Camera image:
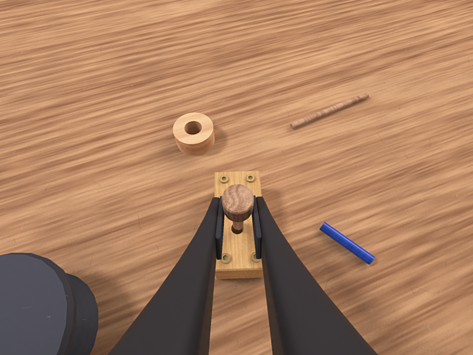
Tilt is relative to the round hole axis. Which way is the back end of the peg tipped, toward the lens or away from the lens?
Toward the lens
